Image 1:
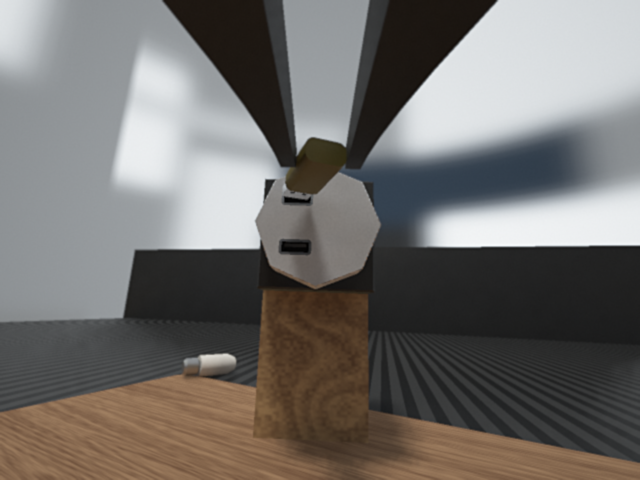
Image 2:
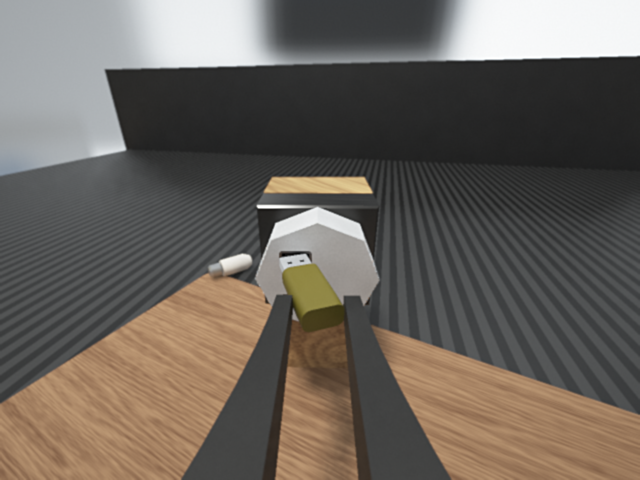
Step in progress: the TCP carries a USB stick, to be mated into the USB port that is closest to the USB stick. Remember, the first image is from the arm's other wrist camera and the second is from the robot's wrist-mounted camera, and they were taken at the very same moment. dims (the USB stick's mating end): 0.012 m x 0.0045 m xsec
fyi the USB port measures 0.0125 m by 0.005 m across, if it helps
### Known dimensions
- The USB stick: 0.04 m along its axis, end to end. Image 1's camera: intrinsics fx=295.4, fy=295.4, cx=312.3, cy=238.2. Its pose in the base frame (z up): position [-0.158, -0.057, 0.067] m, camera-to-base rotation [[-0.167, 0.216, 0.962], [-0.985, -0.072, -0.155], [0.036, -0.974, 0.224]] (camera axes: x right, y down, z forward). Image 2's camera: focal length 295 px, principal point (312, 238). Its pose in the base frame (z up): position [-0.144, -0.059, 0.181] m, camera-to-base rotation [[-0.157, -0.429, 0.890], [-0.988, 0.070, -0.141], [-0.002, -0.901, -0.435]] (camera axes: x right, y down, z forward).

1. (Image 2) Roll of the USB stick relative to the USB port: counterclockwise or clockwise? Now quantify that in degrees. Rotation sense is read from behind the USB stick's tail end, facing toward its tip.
0 degrees
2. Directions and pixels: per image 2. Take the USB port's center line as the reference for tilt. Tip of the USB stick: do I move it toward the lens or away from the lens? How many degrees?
Toward the lens, 3°
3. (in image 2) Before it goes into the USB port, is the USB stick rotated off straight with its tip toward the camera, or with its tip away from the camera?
It's rotated with its tip away from the camera.
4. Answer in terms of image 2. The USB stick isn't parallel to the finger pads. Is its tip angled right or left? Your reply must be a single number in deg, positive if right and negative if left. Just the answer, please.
-19
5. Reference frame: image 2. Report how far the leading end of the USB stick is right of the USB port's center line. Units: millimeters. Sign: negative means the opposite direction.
-1.1
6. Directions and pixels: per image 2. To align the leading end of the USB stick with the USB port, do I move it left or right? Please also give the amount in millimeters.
Right, 1.1 mm
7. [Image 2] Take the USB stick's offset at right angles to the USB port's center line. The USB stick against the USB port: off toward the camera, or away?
toward the camera
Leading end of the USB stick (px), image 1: (295, 193)
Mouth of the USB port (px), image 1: (297, 198)
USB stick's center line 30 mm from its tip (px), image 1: (316, 164)
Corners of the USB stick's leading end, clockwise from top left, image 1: (282, 186), (307, 190), (307, 199), (281, 195)
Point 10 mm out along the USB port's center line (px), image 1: (296, 189)
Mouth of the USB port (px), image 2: (295, 258)
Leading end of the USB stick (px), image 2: (292, 260)
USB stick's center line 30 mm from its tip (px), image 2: (314, 300)
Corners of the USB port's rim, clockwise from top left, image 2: (281, 253), (309, 253), (309, 262), (281, 262)
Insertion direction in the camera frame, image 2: [0.02, -0.43, 0.90]
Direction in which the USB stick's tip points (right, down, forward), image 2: [-0.31, -0.41, 0.86]
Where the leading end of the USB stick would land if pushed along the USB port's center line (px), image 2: (293, 256)
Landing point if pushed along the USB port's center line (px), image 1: (295, 196)
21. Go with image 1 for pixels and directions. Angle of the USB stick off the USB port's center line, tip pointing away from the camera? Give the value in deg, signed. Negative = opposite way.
4
